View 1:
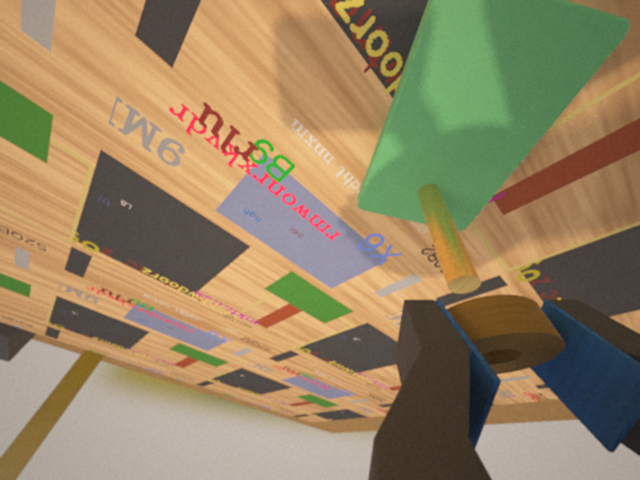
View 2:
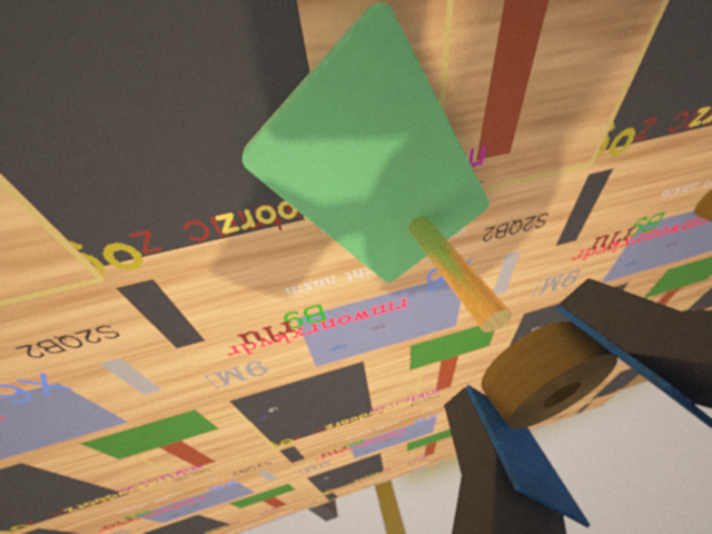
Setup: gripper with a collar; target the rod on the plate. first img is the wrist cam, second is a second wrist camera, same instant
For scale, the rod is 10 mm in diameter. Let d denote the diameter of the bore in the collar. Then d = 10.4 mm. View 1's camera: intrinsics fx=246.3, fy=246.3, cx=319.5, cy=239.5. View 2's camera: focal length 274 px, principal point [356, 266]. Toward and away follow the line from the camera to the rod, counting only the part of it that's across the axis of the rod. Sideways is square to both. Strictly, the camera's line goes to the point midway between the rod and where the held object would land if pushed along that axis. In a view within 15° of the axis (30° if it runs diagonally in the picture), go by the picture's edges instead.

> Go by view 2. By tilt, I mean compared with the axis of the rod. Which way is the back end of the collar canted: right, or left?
It's canted right.
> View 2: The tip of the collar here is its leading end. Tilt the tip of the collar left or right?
Right
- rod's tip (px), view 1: [463, 285]
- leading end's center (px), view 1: [481, 321]
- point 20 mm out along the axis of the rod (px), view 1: [486, 344]
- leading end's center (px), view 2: [528, 360]
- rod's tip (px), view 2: [496, 321]
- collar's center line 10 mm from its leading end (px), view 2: [561, 395]
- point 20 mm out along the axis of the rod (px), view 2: [547, 383]
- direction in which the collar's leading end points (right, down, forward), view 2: [-0.30, -0.56, 0.77]
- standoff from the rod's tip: 13.7 mm
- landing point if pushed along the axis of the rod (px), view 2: [495, 320]
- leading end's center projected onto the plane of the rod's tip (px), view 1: [465, 283]
